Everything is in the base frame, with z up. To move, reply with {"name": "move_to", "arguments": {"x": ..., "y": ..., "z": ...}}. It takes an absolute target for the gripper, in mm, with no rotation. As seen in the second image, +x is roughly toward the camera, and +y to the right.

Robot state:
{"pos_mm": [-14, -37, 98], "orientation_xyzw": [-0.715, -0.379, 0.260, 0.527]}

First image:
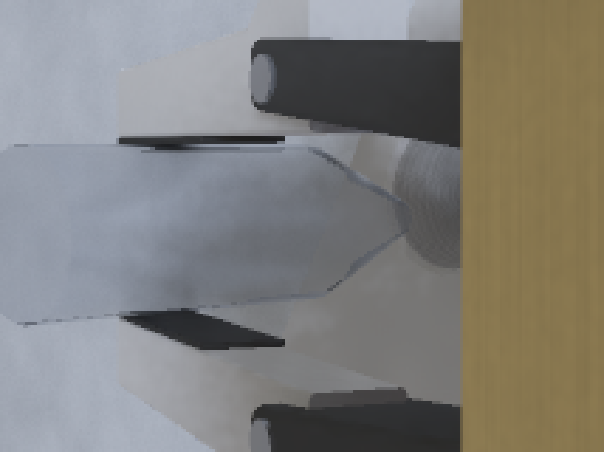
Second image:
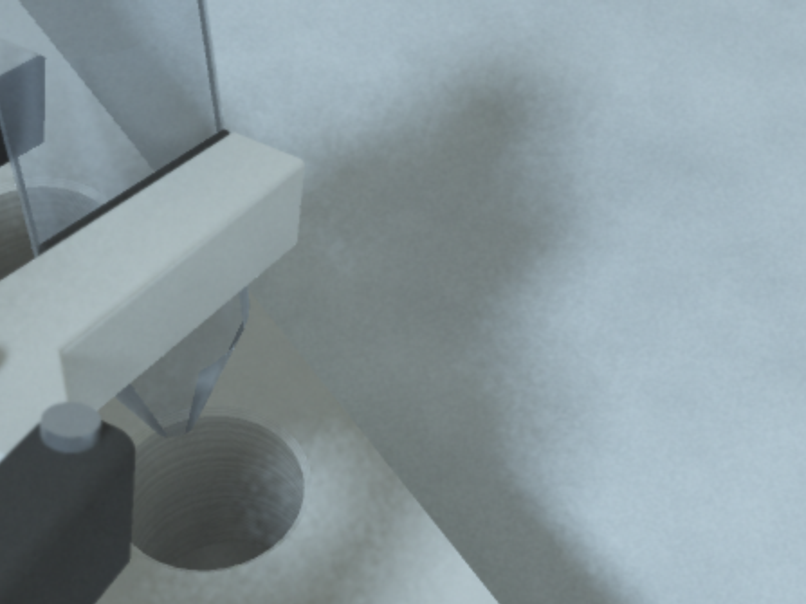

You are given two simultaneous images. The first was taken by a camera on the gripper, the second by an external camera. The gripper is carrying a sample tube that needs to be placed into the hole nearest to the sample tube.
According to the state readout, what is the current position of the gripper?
[-14, -37, 98]
